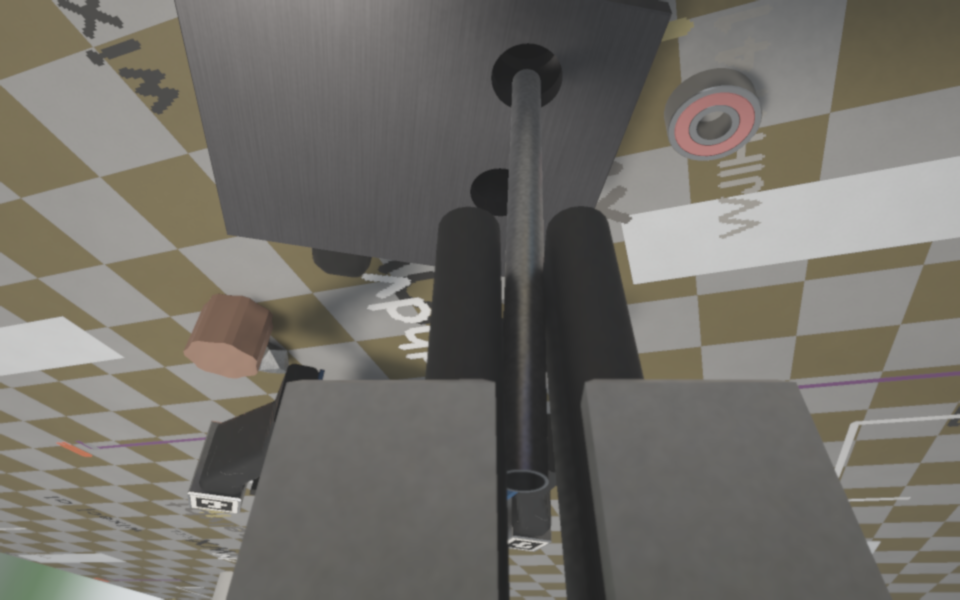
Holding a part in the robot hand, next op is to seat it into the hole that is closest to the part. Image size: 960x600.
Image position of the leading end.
(526,82)

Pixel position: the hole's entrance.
(526,78)

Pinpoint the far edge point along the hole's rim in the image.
(526,110)

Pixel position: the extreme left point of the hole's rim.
(491,79)

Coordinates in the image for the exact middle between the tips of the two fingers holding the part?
(521,265)

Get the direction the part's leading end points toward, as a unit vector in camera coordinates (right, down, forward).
[0.06, -0.75, 0.66]

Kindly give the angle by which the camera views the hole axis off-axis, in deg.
28

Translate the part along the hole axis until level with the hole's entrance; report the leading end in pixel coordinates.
(526,78)

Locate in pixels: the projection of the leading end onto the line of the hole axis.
(526,82)

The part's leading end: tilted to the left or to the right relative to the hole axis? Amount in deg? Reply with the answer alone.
0°

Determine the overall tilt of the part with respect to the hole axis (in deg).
0
